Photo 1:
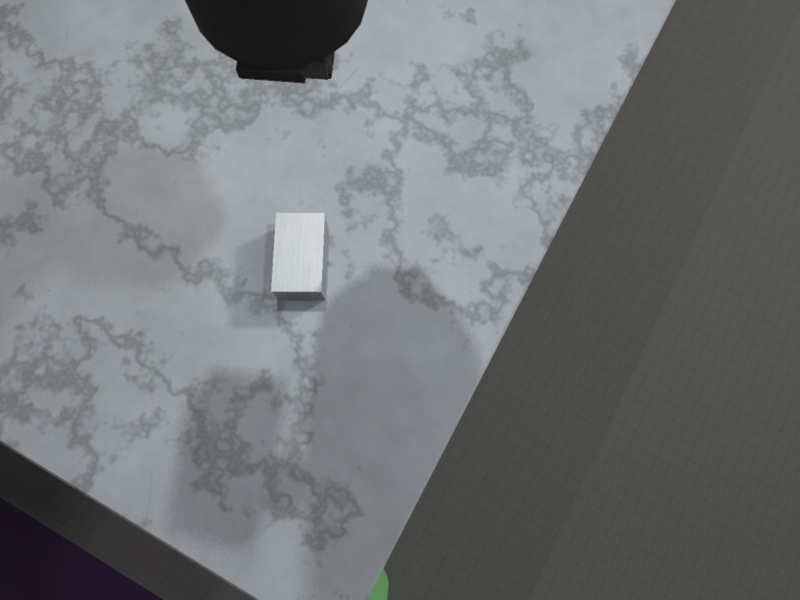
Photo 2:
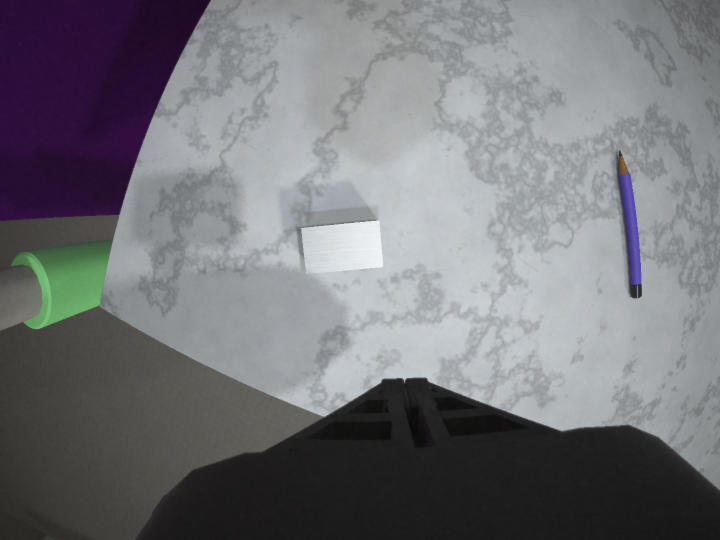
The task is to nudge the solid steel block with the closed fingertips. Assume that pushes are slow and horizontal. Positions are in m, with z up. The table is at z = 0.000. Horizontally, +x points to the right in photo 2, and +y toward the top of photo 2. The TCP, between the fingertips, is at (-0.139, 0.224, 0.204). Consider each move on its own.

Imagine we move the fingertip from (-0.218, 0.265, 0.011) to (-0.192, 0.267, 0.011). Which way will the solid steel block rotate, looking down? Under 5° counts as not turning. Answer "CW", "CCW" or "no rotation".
CW

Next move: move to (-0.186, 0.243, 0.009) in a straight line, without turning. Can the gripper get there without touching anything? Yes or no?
No

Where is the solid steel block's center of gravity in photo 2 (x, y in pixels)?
(343, 246)

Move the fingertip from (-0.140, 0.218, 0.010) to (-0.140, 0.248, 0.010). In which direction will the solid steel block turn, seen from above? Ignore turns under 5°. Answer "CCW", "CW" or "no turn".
CCW

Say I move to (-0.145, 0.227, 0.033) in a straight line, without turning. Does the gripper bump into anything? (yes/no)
no

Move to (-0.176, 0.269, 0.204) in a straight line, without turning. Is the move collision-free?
Yes

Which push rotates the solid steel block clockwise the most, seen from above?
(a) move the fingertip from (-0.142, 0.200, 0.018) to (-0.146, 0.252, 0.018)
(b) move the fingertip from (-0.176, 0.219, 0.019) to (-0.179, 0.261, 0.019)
(b)

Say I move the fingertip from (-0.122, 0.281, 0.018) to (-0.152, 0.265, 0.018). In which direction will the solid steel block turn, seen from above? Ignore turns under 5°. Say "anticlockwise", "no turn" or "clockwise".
no turn

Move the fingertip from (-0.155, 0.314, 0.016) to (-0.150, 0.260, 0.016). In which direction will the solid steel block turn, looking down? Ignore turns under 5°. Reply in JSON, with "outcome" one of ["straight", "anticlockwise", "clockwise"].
{"outcome": "clockwise"}
